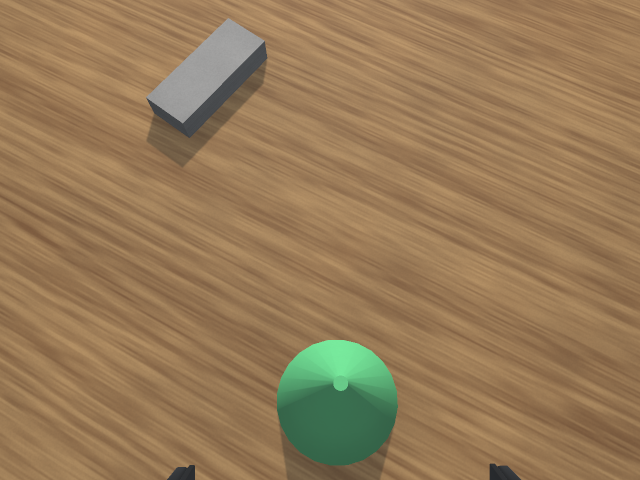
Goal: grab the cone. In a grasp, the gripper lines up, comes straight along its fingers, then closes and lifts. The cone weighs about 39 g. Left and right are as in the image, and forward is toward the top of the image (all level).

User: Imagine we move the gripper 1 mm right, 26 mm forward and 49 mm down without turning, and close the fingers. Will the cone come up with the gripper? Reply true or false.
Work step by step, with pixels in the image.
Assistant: Open fingertips: (236, 391) and (445, 390)
Their height above the table: 33 mm
Way in: clear.
The fingers overlap it by 25 mm from their tips.
Width at the pads: 25 mm
Once gripped, the pads press on it about 20° from head-on.
Weight: about 39 g
Center of mass: (337, 396)
The pads can hold that.
Answer: true

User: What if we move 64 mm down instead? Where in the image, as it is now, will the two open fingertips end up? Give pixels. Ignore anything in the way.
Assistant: (235, 469) and (439, 468)
